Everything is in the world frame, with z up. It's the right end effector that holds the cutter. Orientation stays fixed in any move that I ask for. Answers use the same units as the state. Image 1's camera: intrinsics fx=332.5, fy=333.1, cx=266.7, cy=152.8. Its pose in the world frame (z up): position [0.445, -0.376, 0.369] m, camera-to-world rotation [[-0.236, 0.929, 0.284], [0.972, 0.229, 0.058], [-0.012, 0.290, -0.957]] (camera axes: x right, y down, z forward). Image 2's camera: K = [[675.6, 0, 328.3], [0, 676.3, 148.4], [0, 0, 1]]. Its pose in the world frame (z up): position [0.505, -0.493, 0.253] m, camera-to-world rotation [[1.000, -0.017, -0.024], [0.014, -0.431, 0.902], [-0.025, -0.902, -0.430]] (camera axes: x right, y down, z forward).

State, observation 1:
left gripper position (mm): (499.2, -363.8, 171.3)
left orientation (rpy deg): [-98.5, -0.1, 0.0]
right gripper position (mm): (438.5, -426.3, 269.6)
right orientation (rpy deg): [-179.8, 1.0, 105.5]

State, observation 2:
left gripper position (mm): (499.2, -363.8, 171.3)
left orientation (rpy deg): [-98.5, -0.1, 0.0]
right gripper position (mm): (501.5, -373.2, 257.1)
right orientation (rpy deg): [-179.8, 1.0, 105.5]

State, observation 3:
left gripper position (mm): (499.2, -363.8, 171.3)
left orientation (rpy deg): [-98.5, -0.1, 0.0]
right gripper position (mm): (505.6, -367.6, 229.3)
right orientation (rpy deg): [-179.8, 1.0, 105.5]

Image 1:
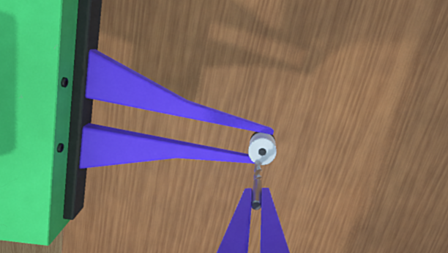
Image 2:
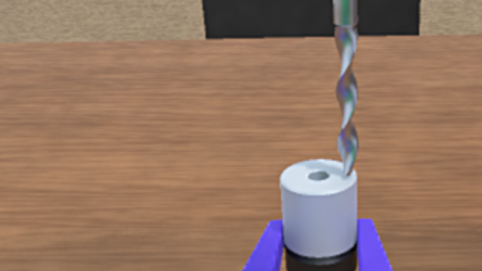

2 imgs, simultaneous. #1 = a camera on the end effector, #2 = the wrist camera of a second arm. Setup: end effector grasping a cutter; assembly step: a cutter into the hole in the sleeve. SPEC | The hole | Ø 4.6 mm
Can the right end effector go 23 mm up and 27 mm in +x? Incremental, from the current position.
(27.0, 0.0, 23.0)

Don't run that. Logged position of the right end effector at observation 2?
(501.5, -373.2, 257.1)

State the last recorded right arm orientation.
[-179.8, 1.0, 105.5]
